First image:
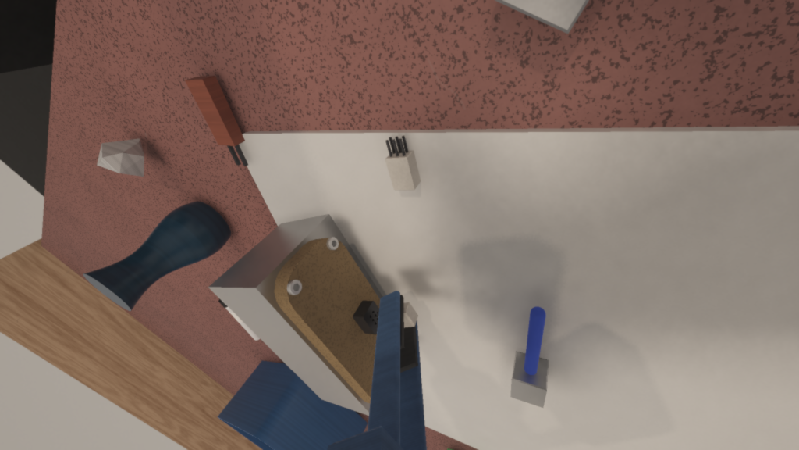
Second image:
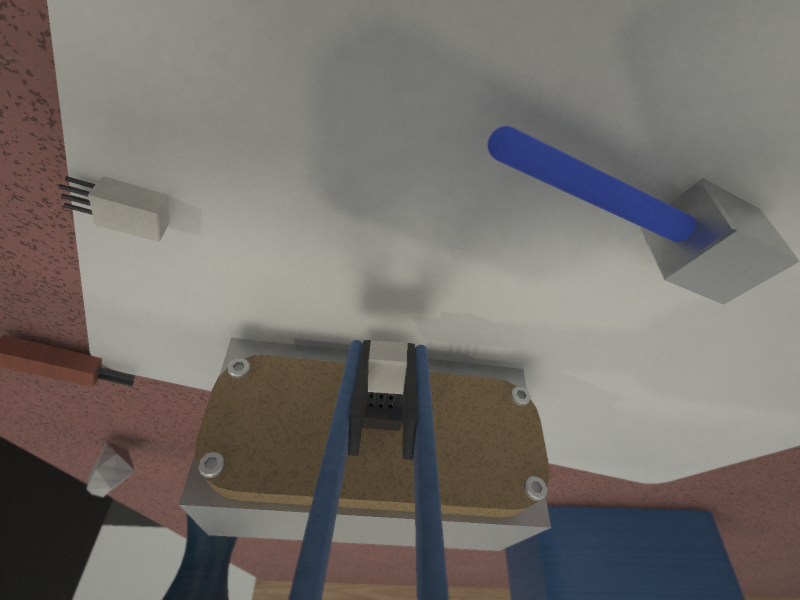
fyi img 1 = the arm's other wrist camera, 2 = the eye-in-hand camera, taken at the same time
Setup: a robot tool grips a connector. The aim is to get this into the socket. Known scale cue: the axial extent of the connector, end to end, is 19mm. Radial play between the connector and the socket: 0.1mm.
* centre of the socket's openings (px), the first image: (374, 317)
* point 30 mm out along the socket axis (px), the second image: (400, 340)
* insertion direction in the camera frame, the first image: [-0.81, 0.11, 0.57]
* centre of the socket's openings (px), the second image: (381, 400)
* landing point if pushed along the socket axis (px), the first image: (375, 318)
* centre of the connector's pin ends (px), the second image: (385, 396)
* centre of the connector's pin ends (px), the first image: (379, 318)
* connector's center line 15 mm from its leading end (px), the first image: (405, 315)
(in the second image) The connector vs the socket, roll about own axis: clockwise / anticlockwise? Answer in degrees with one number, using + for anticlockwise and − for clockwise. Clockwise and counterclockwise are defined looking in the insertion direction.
-2
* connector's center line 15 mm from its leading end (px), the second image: (387, 360)
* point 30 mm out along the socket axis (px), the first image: (429, 322)
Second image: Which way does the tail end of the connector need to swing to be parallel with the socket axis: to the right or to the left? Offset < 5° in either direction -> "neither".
right
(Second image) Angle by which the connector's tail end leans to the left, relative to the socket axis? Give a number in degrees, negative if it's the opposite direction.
8
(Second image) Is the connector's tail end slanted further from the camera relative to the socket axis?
yes
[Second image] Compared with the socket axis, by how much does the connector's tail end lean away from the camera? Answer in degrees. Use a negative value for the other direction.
6
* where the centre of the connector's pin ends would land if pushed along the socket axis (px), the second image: (383, 400)
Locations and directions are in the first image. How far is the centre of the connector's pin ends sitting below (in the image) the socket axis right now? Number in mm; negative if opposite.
0
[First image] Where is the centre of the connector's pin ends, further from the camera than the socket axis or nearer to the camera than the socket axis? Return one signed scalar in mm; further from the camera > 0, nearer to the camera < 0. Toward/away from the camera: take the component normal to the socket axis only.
1
